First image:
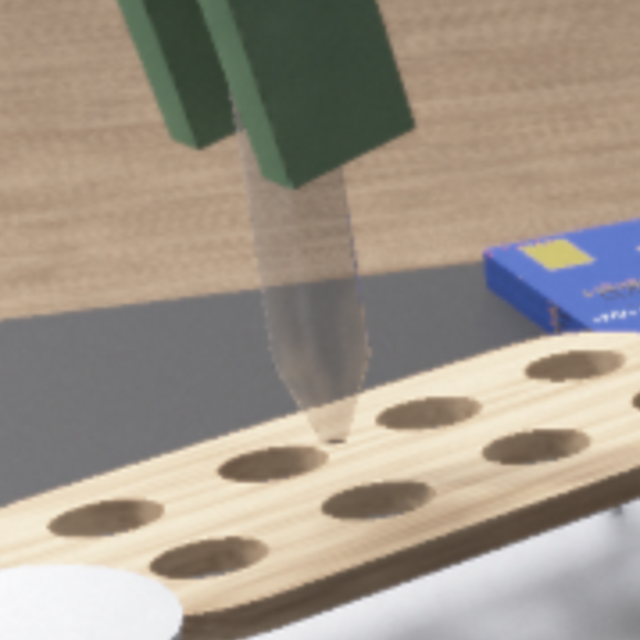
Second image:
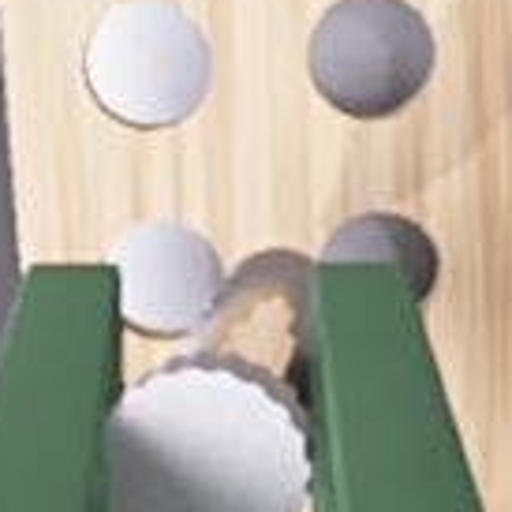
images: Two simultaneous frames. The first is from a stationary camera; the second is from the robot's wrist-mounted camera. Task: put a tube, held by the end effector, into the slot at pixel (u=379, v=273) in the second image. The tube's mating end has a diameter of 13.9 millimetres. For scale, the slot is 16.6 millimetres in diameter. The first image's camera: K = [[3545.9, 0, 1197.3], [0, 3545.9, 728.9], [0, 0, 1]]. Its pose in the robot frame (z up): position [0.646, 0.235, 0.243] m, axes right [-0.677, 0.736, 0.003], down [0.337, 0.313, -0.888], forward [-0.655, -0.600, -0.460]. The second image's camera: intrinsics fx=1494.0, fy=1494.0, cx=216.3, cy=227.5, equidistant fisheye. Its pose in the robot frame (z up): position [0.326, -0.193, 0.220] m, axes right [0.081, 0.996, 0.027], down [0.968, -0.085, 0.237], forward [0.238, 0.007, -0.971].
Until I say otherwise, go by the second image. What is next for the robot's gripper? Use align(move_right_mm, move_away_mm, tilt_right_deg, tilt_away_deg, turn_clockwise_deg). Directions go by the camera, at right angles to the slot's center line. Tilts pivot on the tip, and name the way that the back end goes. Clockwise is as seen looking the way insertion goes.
align(11.4, 1.1, 4, 4, 0)
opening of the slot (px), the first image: (378, 500)
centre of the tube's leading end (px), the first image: (334, 442)
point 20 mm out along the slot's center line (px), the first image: (356, 368)
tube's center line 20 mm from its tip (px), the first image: (313, 307)
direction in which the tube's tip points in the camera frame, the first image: [0.07, 0.95, 0.31]
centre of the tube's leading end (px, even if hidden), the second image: (289, 281)
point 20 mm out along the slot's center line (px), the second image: (385, 320)
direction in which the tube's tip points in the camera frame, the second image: [0.15, -0.18, 0.97]
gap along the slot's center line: 6.3 mm
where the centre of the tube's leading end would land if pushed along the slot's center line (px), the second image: (290, 268)
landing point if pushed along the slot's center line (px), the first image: (341, 482)
